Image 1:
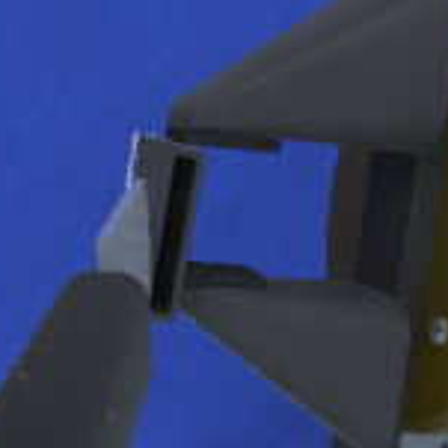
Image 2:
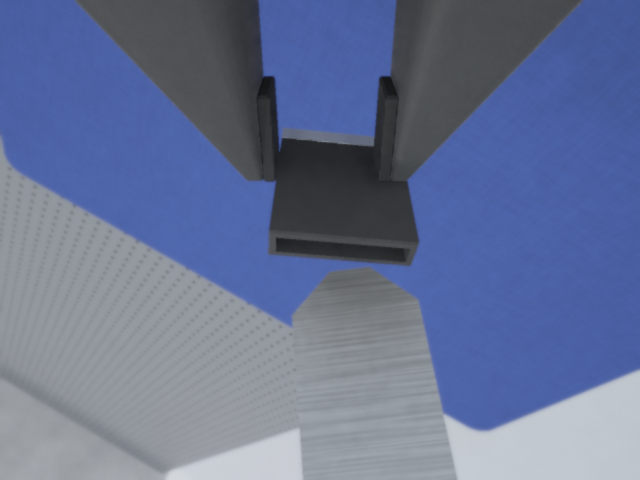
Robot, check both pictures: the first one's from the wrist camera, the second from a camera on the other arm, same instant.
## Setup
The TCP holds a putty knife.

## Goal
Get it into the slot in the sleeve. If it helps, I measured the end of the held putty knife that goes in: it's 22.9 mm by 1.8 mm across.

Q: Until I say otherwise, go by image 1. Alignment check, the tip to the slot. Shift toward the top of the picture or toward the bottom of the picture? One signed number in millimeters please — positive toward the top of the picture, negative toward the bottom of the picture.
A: 1.0

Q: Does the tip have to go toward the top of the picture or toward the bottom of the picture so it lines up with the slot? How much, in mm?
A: up, 1.0 mm

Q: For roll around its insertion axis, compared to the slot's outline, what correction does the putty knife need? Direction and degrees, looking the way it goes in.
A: Clockwise 12.2°

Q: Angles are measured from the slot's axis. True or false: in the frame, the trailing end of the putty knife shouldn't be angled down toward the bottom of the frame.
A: True

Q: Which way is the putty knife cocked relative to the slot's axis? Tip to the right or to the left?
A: right

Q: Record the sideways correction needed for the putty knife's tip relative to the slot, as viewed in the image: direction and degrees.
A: Left, 14.8°

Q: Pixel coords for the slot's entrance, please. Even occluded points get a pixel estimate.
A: (172, 236)

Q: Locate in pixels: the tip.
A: (146, 244)

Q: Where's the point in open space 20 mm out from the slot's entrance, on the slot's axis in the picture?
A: (196, 253)

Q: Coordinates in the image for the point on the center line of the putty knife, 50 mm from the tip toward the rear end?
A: (107, 332)

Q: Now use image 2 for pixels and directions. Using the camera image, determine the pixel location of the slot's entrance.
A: (342, 250)

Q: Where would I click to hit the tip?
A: (349, 270)

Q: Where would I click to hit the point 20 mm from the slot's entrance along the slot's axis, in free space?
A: (345, 343)

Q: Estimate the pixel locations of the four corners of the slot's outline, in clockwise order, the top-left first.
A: (276, 237), (410, 248), (405, 262), (275, 251)

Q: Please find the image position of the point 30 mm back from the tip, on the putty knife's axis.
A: (373, 439)

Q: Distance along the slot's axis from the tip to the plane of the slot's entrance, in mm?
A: 1.1 mm

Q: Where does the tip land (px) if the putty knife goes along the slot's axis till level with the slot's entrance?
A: (349, 265)

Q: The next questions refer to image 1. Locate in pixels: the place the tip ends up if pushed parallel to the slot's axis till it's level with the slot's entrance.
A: (145, 243)
